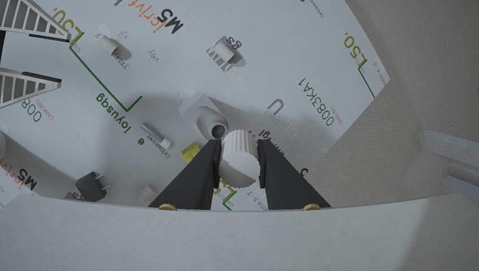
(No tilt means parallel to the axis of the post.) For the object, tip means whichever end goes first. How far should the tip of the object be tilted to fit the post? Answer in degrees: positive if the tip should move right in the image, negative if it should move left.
-15°
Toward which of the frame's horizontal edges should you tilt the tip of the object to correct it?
Toward the bottom edge
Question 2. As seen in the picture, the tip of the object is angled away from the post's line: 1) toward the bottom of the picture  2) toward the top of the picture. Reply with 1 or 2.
2
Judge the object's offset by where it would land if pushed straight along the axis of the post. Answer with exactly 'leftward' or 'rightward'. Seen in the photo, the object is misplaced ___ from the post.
rightward
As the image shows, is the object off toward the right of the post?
Yes
